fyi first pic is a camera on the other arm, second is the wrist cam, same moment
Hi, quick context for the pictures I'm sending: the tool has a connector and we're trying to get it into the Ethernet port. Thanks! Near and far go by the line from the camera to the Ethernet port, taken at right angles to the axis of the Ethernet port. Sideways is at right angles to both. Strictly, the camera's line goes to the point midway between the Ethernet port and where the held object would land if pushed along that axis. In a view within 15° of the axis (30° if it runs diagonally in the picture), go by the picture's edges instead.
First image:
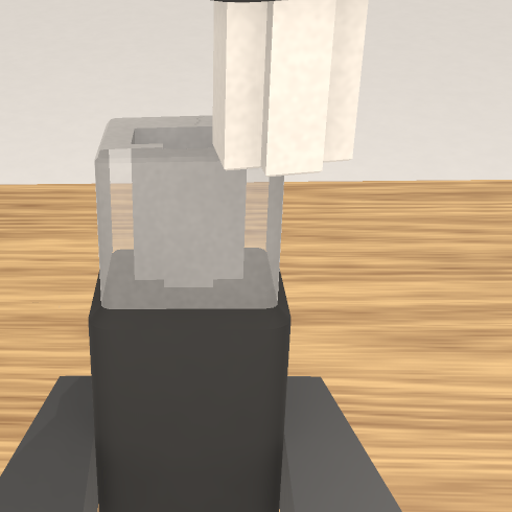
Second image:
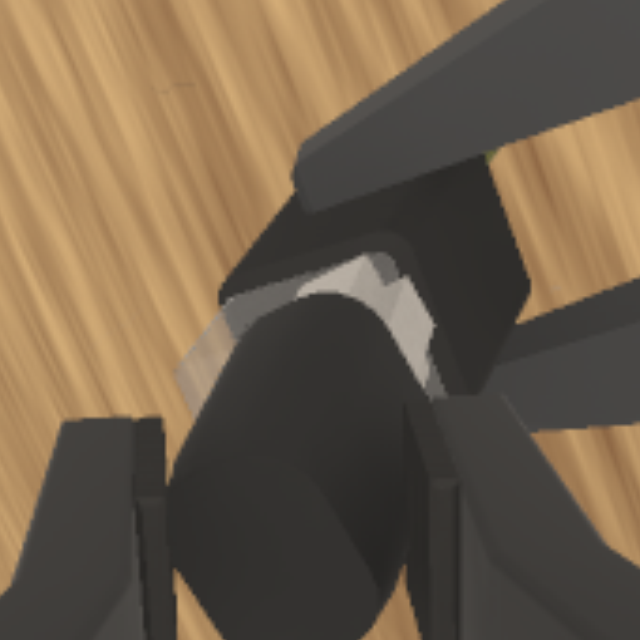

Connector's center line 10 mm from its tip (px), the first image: (286, 42)

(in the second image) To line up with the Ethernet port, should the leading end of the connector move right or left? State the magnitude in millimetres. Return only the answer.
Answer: 0 mm

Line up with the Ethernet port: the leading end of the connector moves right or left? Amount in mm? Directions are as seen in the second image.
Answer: 0 mm

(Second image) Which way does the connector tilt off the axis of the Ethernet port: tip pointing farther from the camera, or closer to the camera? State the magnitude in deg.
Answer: Farther, 4°

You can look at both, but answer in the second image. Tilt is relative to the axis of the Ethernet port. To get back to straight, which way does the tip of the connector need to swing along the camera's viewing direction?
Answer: Toward the camera
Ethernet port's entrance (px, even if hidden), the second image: (293, 434)
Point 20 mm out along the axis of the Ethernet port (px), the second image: (226, 542)
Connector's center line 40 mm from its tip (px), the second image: (277, 544)
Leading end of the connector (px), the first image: (280, 153)
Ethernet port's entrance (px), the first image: (188, 134)

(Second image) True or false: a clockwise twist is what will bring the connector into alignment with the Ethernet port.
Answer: True

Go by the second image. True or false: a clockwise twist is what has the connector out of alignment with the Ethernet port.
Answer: False
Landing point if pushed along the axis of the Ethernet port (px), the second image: (368, 322)
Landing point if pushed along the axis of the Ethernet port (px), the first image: (279, 161)
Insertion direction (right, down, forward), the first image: [0.05, 0.88, 0.48]
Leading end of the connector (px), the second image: (366, 325)

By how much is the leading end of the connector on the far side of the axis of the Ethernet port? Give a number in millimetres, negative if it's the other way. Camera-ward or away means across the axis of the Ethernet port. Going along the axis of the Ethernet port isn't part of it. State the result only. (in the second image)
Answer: -14

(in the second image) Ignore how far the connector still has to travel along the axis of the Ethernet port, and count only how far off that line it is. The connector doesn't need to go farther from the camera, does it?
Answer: Yes, it does.
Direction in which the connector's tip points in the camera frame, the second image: [0.22, -0.53, 0.82]

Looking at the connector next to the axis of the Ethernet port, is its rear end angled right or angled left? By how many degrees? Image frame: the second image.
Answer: Right, 4°

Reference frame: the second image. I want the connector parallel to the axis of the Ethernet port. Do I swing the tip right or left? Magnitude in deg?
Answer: Right, 4°
